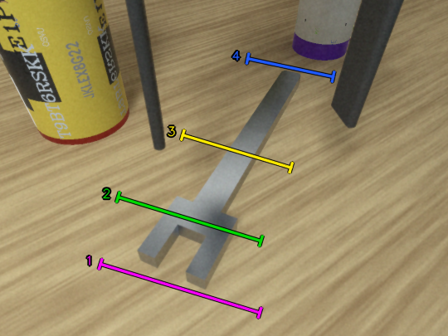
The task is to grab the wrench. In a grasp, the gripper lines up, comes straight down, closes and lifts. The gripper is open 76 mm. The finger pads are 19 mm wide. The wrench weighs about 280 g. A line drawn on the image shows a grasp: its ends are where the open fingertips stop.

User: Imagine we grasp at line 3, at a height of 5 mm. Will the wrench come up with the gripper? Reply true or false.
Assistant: true
